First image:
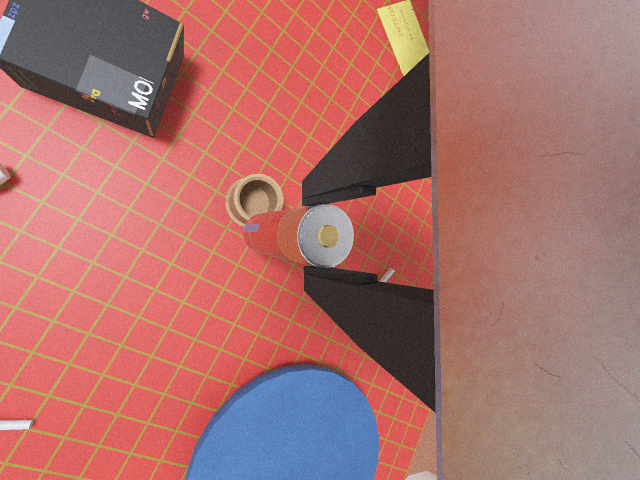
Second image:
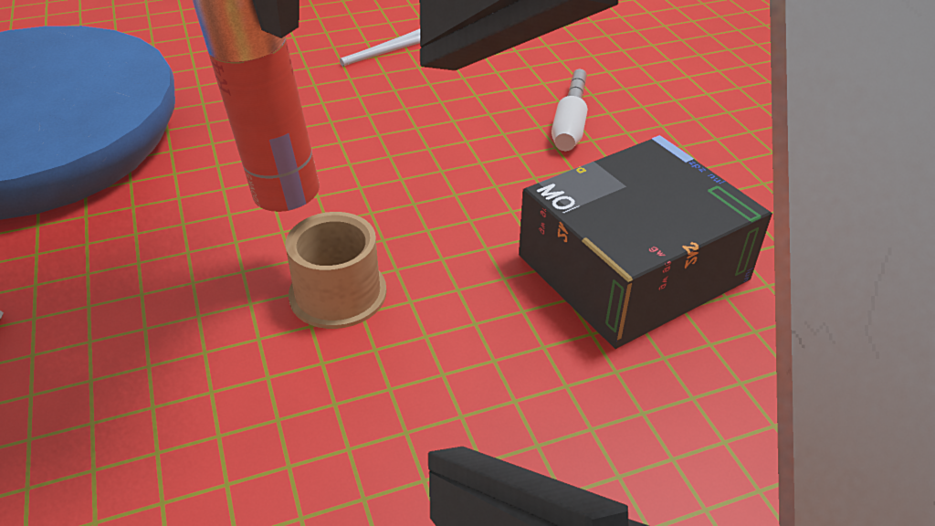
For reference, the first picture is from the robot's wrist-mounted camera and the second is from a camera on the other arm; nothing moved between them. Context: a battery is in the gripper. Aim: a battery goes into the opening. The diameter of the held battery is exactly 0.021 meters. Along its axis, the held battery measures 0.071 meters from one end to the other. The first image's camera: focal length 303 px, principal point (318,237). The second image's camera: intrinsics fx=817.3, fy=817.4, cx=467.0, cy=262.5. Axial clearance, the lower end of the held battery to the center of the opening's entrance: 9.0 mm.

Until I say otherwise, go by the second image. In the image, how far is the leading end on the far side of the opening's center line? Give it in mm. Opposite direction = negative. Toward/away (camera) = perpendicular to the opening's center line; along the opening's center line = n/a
15.9

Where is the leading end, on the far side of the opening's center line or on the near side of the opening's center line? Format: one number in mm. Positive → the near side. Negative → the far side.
-15.9

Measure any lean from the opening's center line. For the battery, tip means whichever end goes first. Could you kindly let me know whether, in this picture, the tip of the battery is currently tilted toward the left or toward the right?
The tip is tilted toward the right.
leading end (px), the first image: (262,233)
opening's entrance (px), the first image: (259,198)
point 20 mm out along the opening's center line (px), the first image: (268,193)
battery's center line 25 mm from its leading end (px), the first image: (279,234)
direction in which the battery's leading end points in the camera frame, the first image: [-0.46, -0.03, 0.89]
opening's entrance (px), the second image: (330,239)
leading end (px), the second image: (286,190)
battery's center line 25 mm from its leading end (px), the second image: (268,123)
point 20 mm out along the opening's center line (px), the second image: (323,187)
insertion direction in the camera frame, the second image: [-0.01, 0.74, 0.67]
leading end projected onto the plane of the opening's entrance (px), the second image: (290,213)
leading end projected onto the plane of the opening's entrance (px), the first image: (259,233)
